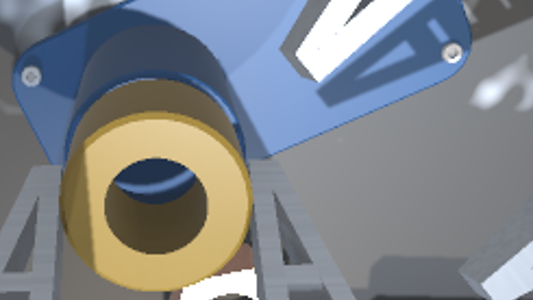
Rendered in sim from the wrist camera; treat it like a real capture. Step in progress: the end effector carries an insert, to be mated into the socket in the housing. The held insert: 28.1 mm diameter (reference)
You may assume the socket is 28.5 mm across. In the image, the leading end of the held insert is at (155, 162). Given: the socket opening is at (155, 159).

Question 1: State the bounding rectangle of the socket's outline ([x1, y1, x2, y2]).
[71, 77, 238, 236]
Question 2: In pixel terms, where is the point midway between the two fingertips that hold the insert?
(155, 173)
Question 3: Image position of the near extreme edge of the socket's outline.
(152, 77)
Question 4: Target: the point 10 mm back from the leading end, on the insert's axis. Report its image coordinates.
(155, 183)
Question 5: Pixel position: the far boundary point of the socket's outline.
(157, 236)
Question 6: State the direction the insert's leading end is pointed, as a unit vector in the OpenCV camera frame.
[-0.01, -0.34, 0.94]
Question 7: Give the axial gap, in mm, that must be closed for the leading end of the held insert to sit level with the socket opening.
4.4 mm
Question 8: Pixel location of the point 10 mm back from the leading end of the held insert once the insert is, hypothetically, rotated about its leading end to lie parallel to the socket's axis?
(155, 183)
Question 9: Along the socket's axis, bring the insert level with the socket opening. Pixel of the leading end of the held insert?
(154, 153)
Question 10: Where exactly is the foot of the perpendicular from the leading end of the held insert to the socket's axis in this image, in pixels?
(155, 168)
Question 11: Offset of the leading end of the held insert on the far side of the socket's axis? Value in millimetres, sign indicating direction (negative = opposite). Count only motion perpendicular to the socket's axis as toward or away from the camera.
-1.1
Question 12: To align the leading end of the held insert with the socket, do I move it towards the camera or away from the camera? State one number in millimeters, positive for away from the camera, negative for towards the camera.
1.1
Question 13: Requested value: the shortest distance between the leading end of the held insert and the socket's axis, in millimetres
1.1
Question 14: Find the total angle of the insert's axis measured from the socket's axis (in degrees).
0
